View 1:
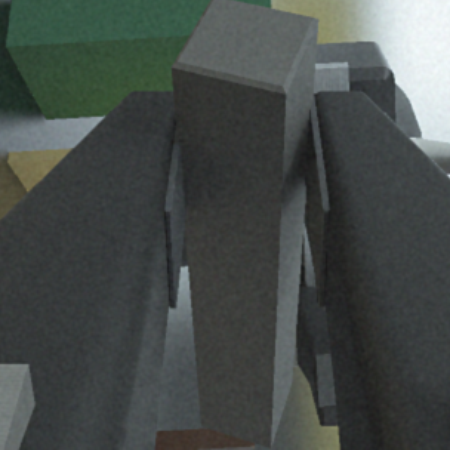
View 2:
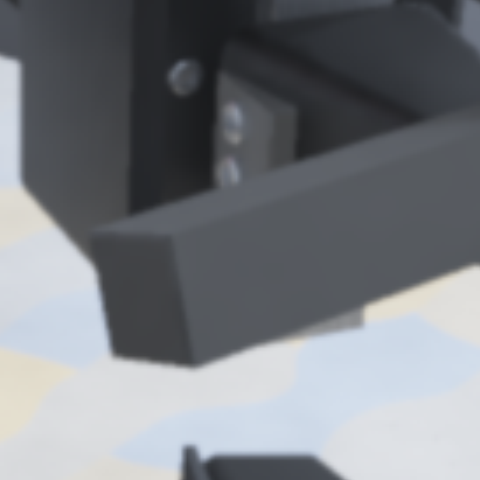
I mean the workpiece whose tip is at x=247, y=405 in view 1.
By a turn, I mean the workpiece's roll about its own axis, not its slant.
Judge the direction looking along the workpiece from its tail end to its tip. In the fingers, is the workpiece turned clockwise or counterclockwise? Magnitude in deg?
19° clockwise
